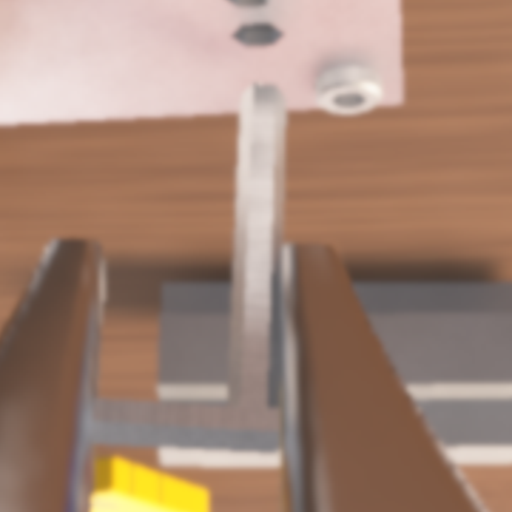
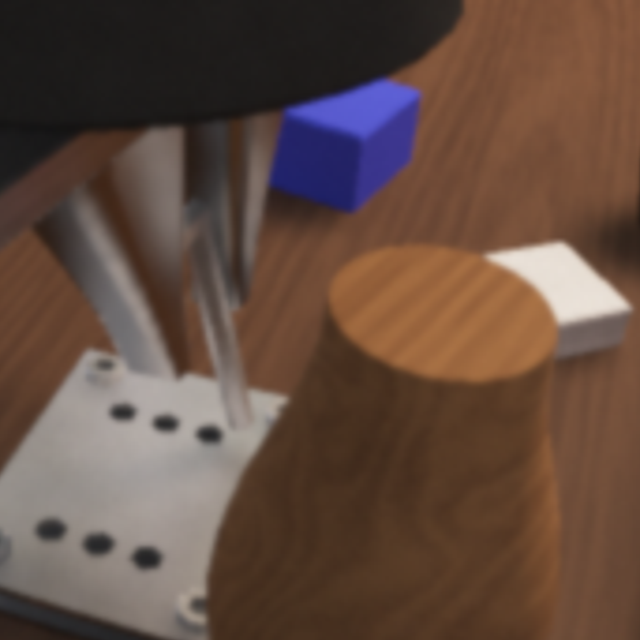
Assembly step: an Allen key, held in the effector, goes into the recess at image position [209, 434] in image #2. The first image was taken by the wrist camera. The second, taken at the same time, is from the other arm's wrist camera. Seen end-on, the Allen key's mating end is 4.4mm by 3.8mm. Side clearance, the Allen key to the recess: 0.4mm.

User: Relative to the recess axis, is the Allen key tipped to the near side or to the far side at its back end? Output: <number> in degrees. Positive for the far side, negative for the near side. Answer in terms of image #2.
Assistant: 3
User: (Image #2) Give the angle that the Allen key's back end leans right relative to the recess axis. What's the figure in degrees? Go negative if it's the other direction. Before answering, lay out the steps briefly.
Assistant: Tip at x=241, y=424
30 mm back along its center line: x=204, y=263
If it were straight, that would be at x=255, y=268
The difference has a component of 51.9 px left
At about 6.83 px/mm, that's 51.9 / 6.83 = 7.6 mm
Its back end leans asin(7.6 / 30) = 15° that way, so its tip points right
So: -15
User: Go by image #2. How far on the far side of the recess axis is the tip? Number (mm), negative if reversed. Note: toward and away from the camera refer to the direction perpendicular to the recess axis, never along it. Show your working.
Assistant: Image #2: tip at x=241, y=424, recess at x=209, y=434
Image #1: tip at x=263, y=94, recess at x=257, y=35
Let g be the gap along the axis, d the offset away from image #2's camera, and s the offset to the right in image #2
s ≈ 5.1 mm
In image #2 it looks 1.9 mm out along the axis: 0.75 g + 0.66 d - 0.01 s = 1.9
In image #1 it looks 0.5 mm across the axis (right is positive): 0.94 d + 0.34 s = 0.5
Solving: g = 3.8 mm, d = -1.3 mm
So: -1.3
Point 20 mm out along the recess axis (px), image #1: x=259, y=227
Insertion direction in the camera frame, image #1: [0.02, -0.89, 0.46]
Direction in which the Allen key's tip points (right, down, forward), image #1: [0.06, -0.74, 0.67]
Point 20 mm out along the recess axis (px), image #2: x=216, y=336
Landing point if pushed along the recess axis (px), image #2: x=240, y=441
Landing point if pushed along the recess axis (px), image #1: x=263, y=61
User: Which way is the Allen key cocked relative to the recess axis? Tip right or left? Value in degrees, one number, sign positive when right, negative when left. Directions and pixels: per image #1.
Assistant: 2
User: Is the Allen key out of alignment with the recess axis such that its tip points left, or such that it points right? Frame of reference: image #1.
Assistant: Right
